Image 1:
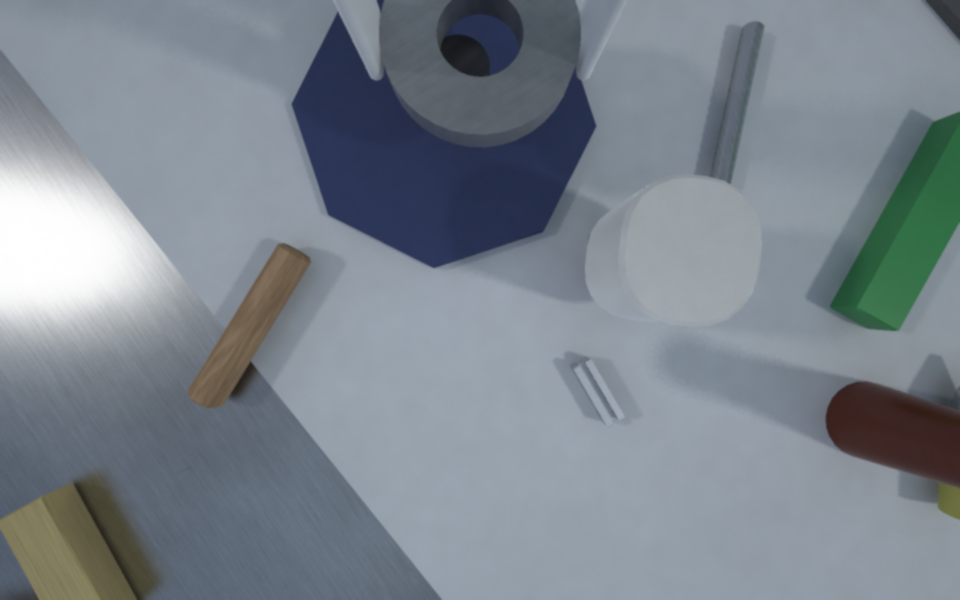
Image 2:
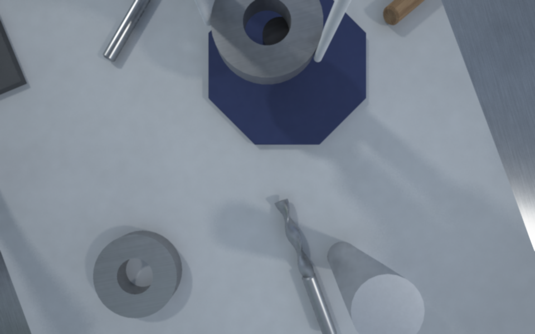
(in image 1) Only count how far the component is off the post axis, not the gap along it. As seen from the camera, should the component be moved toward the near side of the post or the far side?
near

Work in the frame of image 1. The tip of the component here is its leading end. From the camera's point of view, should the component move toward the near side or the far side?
Toward the near side.

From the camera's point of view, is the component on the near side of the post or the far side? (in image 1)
The far side.

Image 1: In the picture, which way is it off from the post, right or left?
right

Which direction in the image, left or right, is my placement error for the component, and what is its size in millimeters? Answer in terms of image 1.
Right, 6.9 mm
